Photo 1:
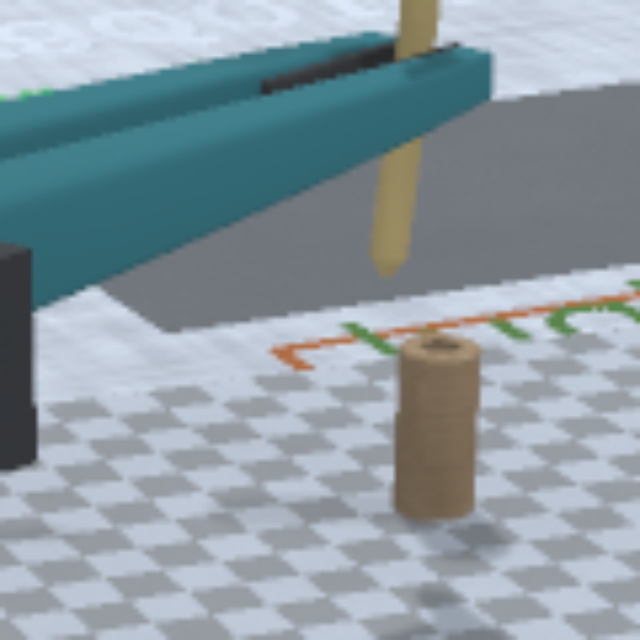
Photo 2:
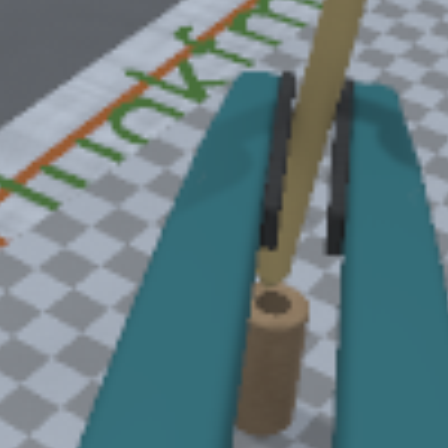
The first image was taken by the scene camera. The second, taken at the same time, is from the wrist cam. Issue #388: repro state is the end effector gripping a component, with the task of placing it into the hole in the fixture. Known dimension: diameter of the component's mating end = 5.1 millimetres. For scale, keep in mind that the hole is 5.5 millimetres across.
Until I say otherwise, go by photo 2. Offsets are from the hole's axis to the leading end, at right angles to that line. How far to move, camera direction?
11 mm away from the camera.
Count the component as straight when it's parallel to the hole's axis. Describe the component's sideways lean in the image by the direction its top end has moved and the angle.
Right, 6.0°
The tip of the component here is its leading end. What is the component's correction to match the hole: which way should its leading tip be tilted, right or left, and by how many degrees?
Right, 6.0 degrees
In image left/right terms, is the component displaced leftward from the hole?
Yes
